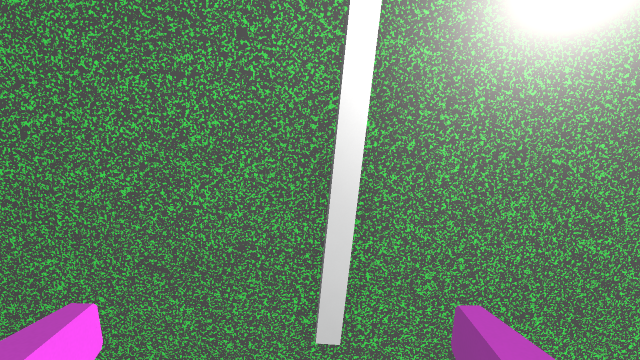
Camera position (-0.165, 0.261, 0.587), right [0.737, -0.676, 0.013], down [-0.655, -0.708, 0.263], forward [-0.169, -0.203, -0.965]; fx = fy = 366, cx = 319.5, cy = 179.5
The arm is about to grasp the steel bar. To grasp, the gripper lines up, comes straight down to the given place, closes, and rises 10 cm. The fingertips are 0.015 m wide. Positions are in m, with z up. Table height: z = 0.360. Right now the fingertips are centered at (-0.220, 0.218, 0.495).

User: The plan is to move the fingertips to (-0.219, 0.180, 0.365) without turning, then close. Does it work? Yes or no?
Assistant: Yes
